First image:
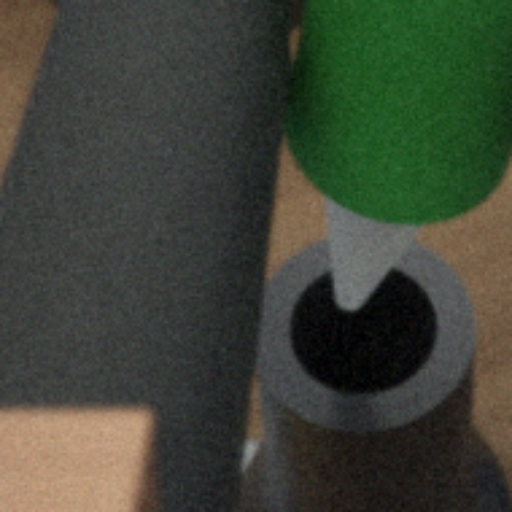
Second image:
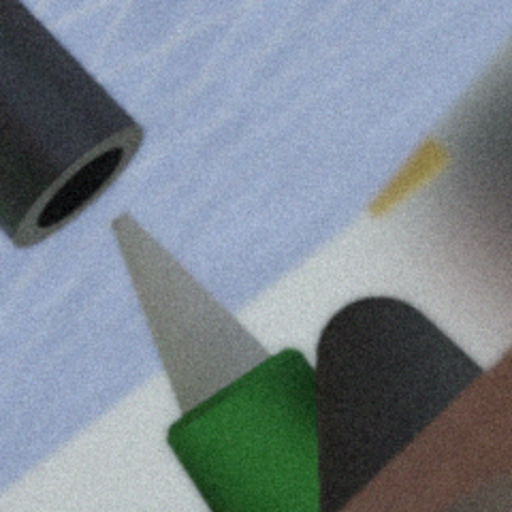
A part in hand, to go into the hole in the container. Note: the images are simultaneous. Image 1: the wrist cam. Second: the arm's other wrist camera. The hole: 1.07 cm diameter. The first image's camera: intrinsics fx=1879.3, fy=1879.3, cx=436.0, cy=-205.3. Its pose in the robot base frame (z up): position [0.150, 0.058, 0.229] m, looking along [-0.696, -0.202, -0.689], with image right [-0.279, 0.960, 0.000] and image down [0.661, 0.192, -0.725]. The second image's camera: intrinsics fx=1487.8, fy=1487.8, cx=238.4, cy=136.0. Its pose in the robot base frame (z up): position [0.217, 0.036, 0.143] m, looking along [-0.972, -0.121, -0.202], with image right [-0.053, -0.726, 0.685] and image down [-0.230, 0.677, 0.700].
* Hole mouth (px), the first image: (363, 327)
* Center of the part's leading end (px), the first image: (349, 297)
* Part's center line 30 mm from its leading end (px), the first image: (430, 15)
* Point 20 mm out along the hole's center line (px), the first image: (355, 163)
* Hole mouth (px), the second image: (80, 188)
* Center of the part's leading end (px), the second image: (118, 217)
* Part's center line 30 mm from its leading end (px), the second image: (300, 497)
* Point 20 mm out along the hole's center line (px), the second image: (227, 344)
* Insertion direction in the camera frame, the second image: [-0.69, -0.70, 0.20]
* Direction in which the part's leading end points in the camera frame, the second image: [-0.55, -0.82, 0.14]
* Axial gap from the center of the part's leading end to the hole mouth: 4.6 mm
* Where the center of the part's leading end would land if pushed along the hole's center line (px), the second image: (85, 181)
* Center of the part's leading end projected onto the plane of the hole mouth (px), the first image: (351, 332)
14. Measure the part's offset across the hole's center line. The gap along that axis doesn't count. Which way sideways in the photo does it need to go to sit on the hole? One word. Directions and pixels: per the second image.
left
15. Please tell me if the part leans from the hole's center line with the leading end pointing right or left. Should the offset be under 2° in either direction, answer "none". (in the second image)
Right
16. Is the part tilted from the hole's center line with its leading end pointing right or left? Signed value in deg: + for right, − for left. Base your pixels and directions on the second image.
10
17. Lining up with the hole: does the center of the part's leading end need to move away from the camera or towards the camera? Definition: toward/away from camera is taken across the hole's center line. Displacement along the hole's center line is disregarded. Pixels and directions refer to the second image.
Away
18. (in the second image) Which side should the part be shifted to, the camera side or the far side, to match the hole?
The far side, 0.6 mm.
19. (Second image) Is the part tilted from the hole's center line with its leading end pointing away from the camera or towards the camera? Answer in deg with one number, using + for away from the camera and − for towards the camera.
-5
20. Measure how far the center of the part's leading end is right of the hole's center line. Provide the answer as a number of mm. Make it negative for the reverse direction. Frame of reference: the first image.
-0.9
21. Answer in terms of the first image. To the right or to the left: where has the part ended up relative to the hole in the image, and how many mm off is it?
To the left, 0.9 mm
